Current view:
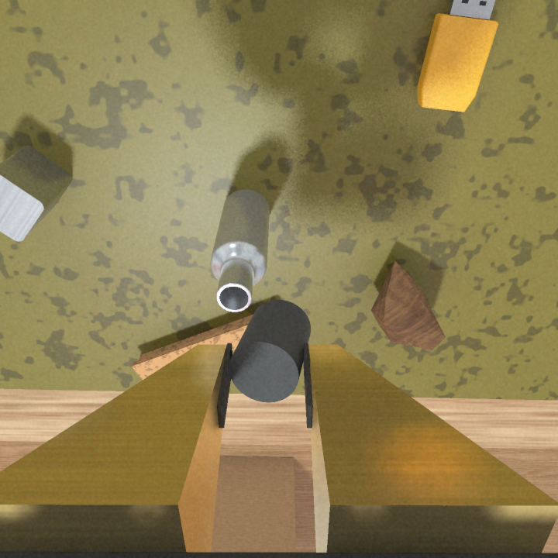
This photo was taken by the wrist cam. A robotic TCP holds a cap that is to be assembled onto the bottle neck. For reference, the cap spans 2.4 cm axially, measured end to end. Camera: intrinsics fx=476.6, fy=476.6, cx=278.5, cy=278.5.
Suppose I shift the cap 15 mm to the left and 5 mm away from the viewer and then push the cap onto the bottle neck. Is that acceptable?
Not yet. Swing the cap's tail end 11° to the right and 9° away from the viewer, pivoting on its leading end. Then make that move, and slide it straight on.
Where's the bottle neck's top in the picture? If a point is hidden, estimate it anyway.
(233, 298)
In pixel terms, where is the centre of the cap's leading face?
(281, 326)
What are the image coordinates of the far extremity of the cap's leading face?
(277, 351)
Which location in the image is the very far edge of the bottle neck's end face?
(233, 312)
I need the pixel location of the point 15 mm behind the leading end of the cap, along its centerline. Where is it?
(270, 354)
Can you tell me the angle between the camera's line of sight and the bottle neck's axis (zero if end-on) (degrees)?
36°
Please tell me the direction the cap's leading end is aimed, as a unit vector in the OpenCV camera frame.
[0.19, -0.39, 0.90]
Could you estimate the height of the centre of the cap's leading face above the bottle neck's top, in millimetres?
19 mm
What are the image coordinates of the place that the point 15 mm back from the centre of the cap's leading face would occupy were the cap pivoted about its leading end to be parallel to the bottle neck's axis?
(280, 362)
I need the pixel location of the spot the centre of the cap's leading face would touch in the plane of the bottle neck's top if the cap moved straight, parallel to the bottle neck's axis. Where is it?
(281, 288)
